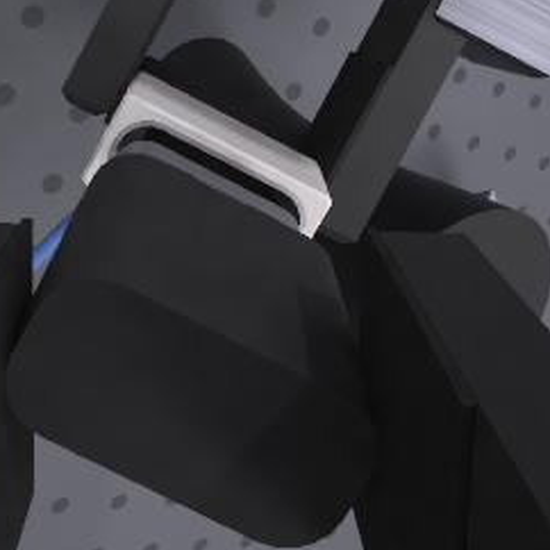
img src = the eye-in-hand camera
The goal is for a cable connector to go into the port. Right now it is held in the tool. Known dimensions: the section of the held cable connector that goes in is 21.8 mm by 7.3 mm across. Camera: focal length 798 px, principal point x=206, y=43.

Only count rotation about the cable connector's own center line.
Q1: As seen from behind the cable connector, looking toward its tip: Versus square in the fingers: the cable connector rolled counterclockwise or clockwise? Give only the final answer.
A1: Clockwise

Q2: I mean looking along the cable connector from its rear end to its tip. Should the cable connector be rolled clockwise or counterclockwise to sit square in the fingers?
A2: Counterclockwise

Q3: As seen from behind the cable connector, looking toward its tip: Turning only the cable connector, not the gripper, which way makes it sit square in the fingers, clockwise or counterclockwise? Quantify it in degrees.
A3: Counterclockwise, 26.6 deg

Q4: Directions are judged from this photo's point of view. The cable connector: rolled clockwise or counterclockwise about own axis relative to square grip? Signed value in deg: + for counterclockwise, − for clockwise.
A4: -26.6
